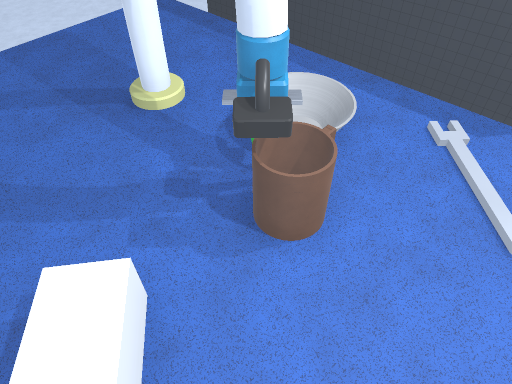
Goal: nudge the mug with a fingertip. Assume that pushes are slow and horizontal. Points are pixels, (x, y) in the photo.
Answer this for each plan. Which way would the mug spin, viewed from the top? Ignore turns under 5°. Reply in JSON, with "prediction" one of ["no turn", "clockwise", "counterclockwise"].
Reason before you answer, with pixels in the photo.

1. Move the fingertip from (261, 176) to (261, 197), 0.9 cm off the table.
Center of mass: (294, 184)
Looking along the push, its line passes 3.7 cm right of the center of mass.
Pushing on the right turns it counterclockwise.
Answer: {"prediction": "counterclockwise"}
